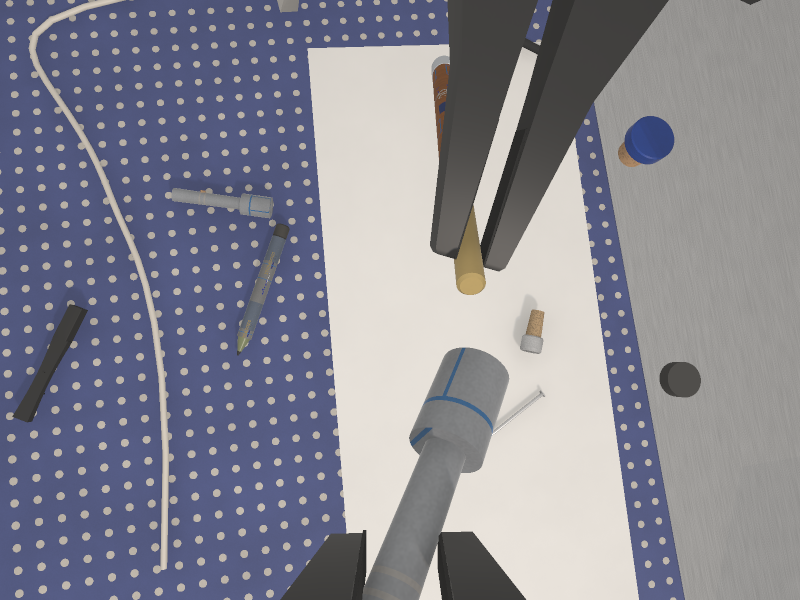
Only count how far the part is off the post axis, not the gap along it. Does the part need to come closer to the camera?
Yes.
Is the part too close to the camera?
No.
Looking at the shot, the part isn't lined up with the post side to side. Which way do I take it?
Right
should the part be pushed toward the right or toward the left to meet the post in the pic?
toward the right
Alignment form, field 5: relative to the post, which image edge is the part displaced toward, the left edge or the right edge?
Left edge
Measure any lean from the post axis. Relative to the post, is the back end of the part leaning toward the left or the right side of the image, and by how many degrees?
Toward the left side, 21.7 degrees
